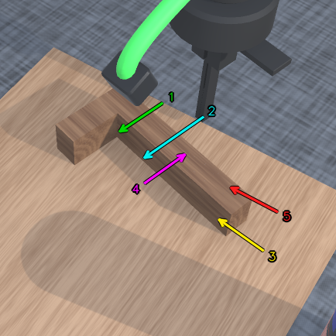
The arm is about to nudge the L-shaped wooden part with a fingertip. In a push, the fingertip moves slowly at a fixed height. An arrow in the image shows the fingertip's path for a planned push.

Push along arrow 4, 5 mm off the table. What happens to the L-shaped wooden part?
It slides, and turns counterclockwise by about 20° (seen from above).
